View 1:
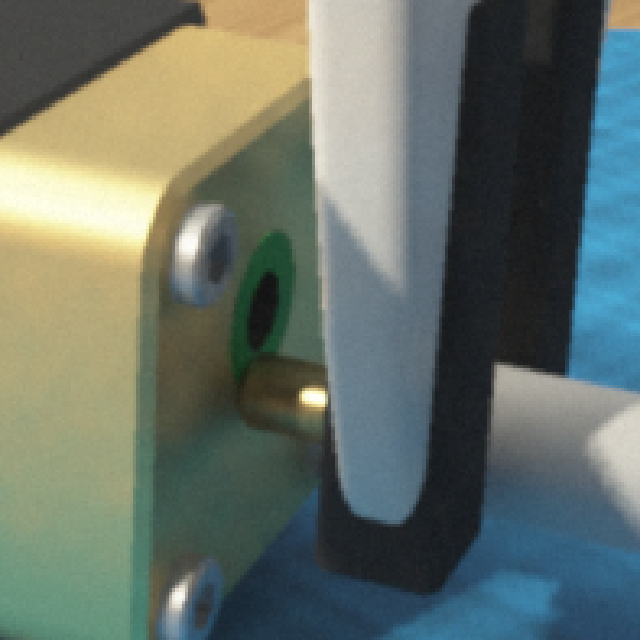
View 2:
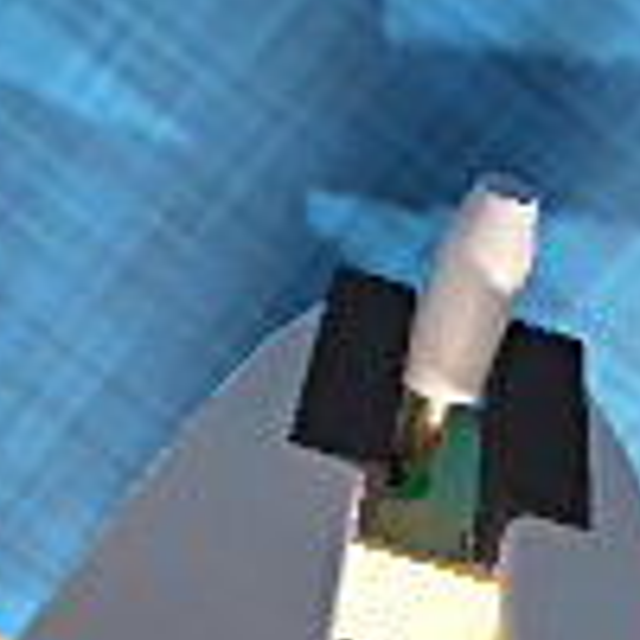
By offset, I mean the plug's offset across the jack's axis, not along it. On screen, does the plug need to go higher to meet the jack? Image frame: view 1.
Yes
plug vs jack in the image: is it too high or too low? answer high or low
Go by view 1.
low
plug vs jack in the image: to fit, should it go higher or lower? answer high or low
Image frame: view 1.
high
